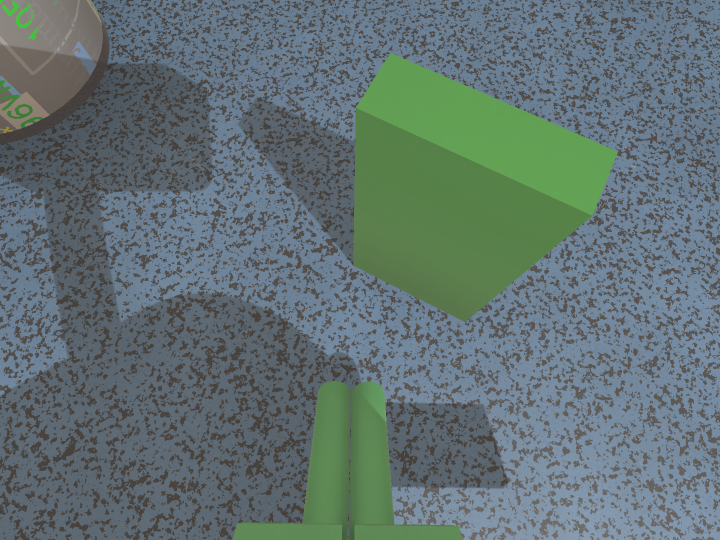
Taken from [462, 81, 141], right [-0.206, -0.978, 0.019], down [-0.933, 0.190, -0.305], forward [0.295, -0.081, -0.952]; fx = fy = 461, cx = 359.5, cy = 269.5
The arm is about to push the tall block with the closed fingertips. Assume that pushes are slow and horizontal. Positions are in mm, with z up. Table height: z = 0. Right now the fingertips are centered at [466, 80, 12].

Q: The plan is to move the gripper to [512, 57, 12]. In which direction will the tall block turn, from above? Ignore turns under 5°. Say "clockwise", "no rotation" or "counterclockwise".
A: clockwise

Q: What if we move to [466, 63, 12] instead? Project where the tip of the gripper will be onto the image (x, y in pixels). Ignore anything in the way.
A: [413, 387]

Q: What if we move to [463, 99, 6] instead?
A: [286, 429]

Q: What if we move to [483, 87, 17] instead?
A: [314, 343]
